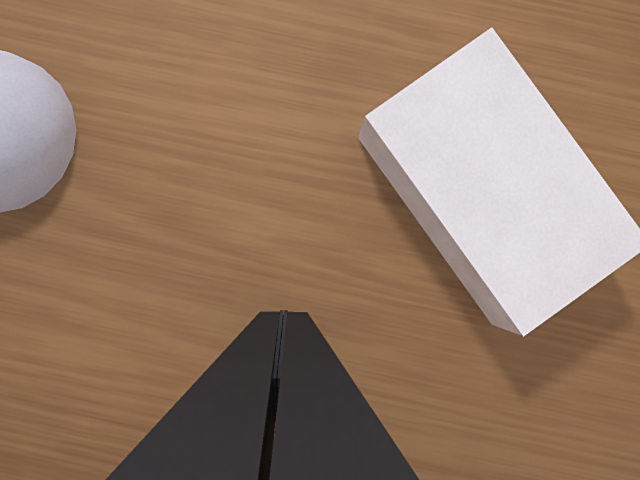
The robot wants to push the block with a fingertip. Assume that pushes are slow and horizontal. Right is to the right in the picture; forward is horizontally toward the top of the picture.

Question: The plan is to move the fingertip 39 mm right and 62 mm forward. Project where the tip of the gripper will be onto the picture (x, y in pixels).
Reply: (413, 125)

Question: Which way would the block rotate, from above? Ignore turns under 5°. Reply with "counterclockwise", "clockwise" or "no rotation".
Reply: clockwise
